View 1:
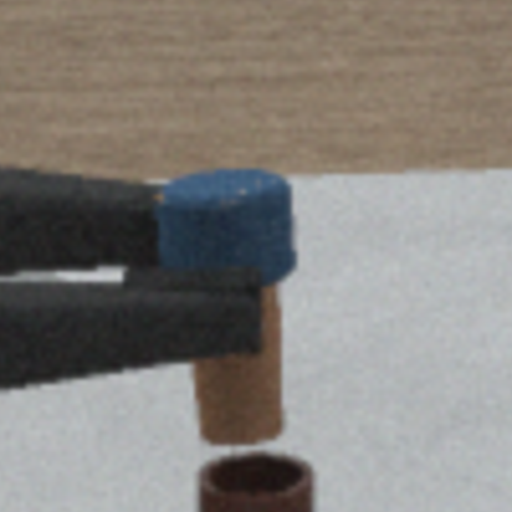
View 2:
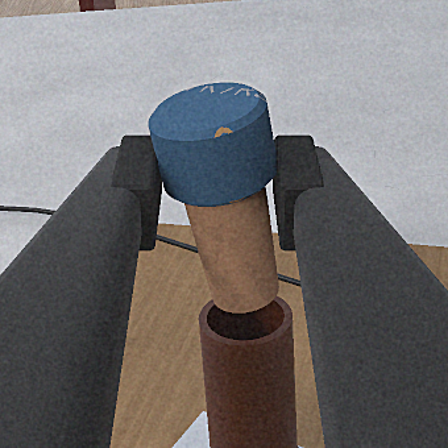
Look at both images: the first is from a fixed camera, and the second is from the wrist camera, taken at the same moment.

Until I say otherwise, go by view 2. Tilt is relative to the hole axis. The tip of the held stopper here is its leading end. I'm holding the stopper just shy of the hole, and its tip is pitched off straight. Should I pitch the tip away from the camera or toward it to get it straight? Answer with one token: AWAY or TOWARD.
TOWARD
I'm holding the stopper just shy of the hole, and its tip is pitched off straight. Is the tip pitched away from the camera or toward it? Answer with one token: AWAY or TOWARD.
AWAY
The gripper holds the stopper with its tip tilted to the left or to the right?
The tip is tilted to the right.
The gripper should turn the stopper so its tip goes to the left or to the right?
So the tip goes to the left.
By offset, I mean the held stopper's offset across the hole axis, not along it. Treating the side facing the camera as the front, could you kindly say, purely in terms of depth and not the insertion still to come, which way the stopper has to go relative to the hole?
Toward the back
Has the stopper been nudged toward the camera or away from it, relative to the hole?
Toward it
